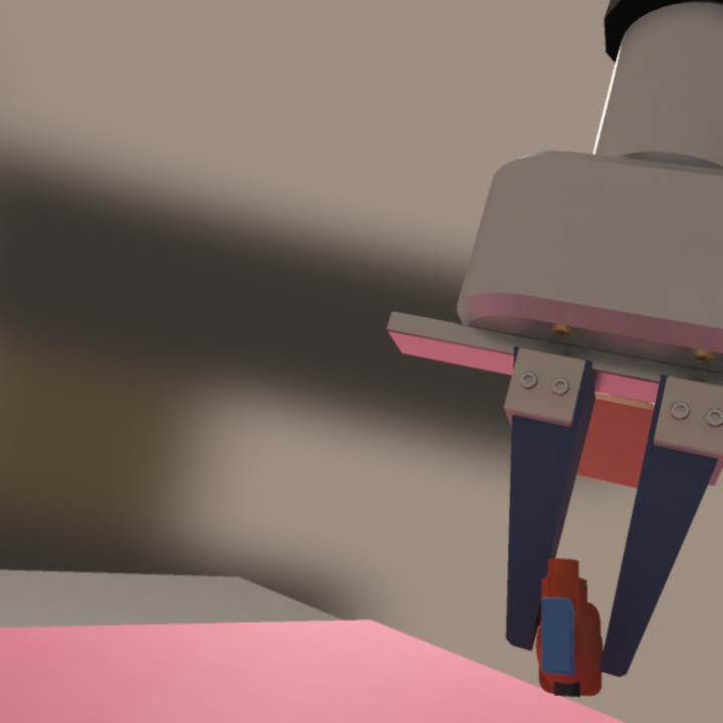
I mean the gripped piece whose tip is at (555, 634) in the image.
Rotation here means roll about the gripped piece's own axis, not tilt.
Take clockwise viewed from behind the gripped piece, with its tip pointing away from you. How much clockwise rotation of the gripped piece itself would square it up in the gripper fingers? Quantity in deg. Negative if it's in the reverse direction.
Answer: -13
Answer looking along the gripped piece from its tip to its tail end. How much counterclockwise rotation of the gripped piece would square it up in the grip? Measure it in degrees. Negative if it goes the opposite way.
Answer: -13
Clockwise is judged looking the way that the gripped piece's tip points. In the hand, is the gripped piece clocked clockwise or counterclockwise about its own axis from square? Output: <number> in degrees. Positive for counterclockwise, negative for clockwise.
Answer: -13
